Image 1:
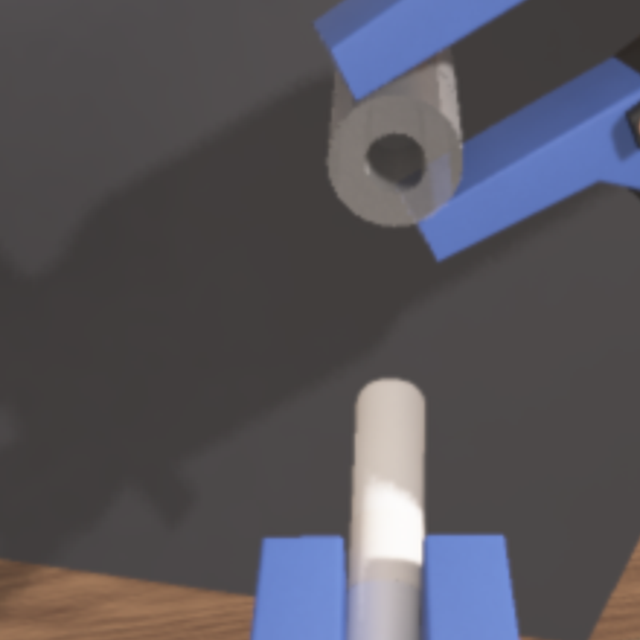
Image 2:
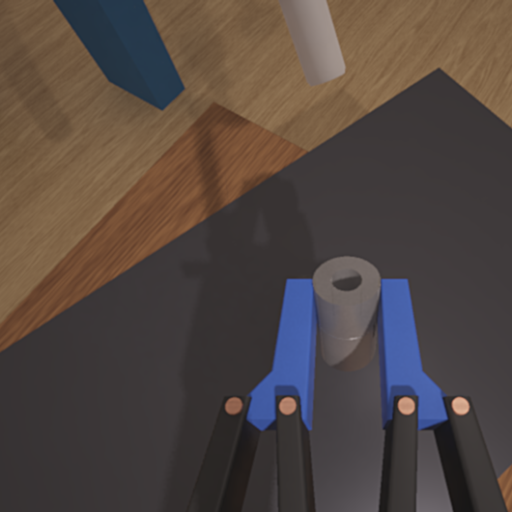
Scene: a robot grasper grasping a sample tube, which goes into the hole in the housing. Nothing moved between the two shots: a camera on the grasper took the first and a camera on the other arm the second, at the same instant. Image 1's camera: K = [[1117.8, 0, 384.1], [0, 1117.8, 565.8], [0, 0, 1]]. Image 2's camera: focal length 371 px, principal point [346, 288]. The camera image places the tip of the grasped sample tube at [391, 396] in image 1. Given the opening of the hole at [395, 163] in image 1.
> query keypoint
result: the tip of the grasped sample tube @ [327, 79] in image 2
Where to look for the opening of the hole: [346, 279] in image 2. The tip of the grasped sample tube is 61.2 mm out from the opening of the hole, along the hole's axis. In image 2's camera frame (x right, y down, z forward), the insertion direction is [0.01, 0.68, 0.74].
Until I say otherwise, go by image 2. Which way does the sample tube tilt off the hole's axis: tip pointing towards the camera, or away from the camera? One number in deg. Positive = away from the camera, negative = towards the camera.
-12
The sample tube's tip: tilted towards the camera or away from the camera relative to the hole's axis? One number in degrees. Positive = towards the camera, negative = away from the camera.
+12
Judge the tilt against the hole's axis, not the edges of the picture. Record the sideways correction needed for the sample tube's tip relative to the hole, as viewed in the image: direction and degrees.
Left, 17°
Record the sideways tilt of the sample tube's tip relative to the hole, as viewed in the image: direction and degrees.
Right, 17°
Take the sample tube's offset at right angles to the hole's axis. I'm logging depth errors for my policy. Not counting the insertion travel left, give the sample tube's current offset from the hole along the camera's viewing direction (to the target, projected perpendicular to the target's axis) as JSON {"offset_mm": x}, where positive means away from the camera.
{"offset_mm": 3}
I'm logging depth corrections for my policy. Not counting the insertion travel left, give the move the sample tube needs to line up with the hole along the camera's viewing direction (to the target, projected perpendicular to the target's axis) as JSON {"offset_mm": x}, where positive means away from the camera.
{"offset_mm": -3}
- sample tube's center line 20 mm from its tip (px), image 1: [386, 531]
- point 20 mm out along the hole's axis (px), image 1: [396, 220]
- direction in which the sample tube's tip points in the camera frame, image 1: [0.03, -0.91, 0.42]
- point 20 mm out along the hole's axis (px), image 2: [345, 233]
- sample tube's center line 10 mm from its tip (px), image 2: [310, 26]
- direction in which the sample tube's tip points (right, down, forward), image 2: [0.32, 0.76, 0.56]
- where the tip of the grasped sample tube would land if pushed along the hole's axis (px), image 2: [337, 274]
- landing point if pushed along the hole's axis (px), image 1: [390, 186]
